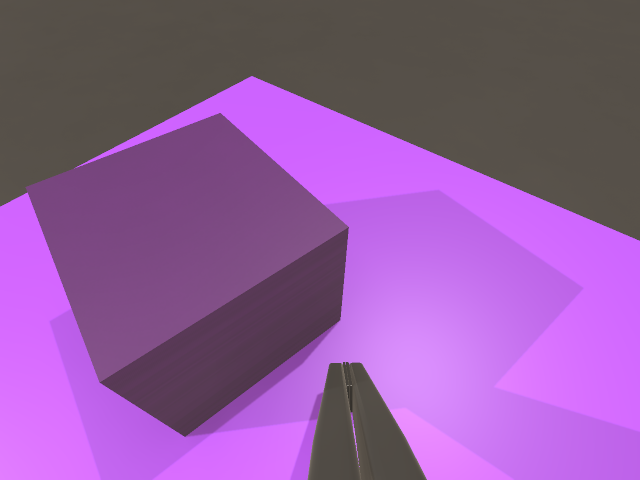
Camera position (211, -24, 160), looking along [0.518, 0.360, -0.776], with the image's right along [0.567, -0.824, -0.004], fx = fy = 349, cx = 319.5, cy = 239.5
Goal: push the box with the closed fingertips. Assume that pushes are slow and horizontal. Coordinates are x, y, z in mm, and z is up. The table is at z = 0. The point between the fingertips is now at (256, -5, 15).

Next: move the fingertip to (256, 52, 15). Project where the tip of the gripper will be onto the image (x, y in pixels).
(240, 302)

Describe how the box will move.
It slides along with almost no turn.

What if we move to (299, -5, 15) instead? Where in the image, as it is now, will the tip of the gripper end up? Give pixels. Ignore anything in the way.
(393, 297)
